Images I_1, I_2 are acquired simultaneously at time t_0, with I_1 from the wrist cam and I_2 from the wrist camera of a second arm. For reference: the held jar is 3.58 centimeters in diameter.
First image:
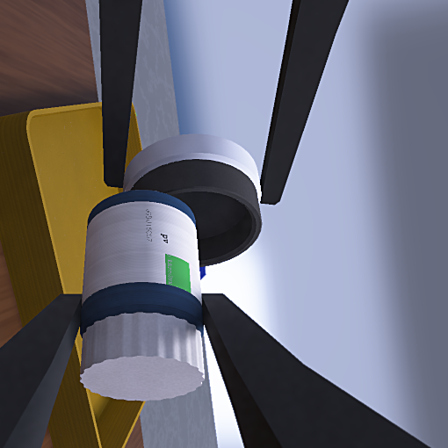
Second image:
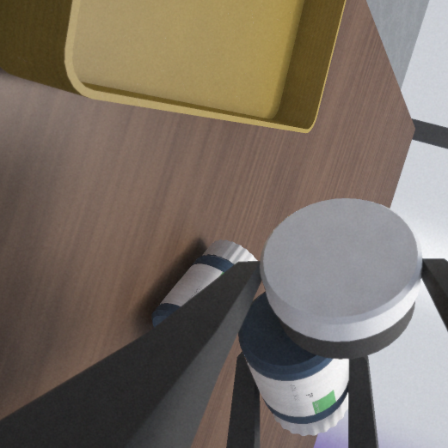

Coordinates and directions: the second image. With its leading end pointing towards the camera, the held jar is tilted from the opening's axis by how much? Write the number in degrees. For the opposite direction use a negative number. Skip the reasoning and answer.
0
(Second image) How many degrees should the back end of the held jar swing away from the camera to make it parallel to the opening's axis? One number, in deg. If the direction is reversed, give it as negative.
0
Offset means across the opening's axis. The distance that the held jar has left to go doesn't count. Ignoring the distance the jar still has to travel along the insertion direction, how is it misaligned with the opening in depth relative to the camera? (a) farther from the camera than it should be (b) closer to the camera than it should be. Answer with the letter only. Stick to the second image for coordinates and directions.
b
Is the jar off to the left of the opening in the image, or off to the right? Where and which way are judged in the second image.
It's off to the left.
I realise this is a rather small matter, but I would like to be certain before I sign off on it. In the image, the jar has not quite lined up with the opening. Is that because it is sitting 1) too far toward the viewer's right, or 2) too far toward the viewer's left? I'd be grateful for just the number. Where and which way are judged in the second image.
2
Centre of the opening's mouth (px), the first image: [193, 232]
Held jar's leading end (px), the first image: [141, 220]
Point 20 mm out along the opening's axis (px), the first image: [197, 280]
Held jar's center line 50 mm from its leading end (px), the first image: [142, 363]
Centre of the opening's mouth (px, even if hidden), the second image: [345, 296]
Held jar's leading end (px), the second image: [289, 322]
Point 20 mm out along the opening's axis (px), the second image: [349, 328]
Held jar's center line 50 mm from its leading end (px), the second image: [308, 388]
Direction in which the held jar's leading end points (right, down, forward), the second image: [-0.08, -0.69, -0.72]
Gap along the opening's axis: 2 mm
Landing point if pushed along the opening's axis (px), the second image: [288, 318]
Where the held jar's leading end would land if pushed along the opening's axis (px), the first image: [141, 215]
